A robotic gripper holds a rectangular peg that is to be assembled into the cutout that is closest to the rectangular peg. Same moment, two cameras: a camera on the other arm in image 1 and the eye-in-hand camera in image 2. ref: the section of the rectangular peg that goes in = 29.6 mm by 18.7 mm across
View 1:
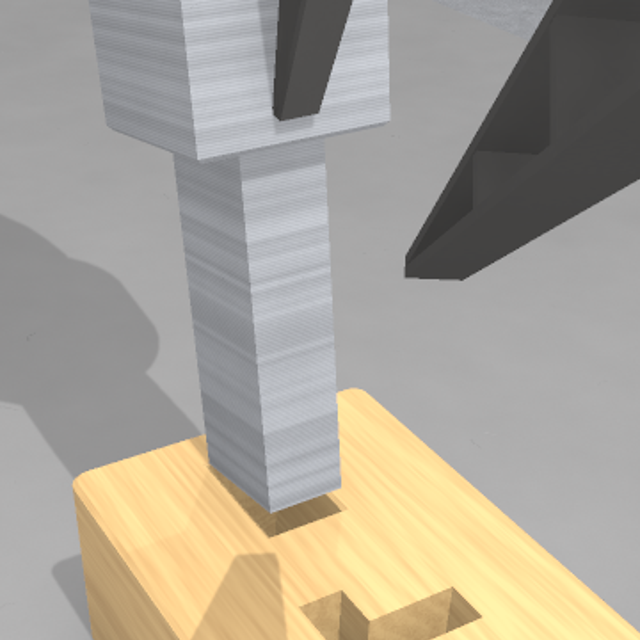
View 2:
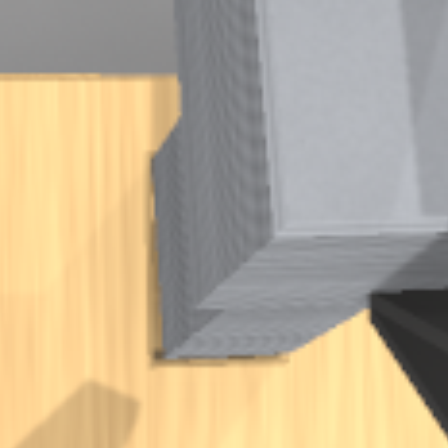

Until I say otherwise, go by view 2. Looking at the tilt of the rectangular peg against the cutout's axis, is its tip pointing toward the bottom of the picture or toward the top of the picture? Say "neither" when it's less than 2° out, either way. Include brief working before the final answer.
Tip at (220, 256)
50 mm back along its center line: (307, 171)
If it were straight, that would be at (309, 247)
The difference has a component of 75.4 px toward the top of the picture
At about 8.5 px/mm, that's 75.4 / 8.5 = 8.9 mm
Its rear end leans asin(8.9 / 50) = 10° that way, so its tip points toward the bottom of the picture
So: Down
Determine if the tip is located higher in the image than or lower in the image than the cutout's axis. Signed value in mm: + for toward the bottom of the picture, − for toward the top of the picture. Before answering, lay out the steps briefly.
Tip at (220, 256), cutout at (216, 257)
Gap along the axis ≈ 2.8 mm
Pushed straight in, it lands at (216, 256)
Its miss has a component of 1.1 px toward the top of the picture
Scale that way ≈ 6.74 px/mm
Offset = 1.1 / 6.74 = 0.2 mm
So: -0.2
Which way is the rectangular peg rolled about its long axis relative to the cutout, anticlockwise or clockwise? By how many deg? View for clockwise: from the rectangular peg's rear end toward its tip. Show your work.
Across its tip, its midline runs from (214, 158) to (227, 356)
Matched to the cutout, that would run from (215, 158) to (226, 356)
So it's rolled about 1° anticlockwise
So: Anticlockwise, 1°
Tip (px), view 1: (273, 475)
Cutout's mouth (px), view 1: (273, 485)
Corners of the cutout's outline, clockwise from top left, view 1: (207, 463), (277, 440), (342, 508), (269, 534)
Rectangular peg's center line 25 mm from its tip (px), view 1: (265, 376)
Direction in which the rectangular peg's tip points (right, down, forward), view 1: [0.07, 0.85, 0.51]
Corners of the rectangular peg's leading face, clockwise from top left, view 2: (152, 159), (275, 157), (290, 353), (163, 358)
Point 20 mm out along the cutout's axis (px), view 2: (246, 254)
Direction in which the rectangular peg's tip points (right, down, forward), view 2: [-0.19, 0.32, 0.93]
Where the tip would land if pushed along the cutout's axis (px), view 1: (273, 484)
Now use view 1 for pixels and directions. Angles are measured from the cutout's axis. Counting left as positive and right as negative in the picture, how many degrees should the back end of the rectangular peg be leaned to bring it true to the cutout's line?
-5°
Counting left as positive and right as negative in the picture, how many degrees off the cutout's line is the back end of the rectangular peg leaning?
5°
